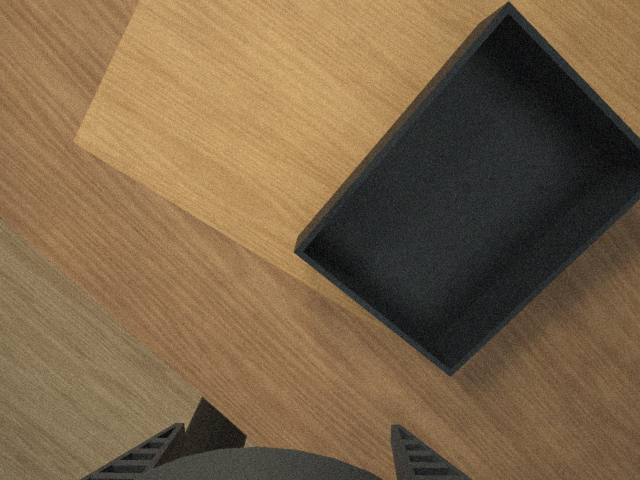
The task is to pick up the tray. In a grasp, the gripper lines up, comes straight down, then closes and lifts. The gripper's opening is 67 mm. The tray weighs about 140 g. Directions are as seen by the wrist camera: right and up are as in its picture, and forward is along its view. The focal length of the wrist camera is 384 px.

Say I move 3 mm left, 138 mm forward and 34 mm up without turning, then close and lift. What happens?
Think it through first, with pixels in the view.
Open fingertips: (252, 281) and (349, 281)
Their height above the table: 15 mm
Way in: a finger hits the tray at (357, 294).
Answer: A finger hits the tray on the way in.

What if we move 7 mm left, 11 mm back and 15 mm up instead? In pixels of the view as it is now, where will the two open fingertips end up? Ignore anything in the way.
(148, 397) and (374, 398)

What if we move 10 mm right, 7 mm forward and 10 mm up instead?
(222, 392) and (417, 393)

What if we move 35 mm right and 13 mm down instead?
(293, 469) and (499, 471)

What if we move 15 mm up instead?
(185, 385) and (390, 386)

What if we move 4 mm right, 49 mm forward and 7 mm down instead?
(232, 392) and (379, 393)

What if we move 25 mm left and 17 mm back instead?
(75, 460) and (312, 462)

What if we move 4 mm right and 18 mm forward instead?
(211, 406) and (391, 407)
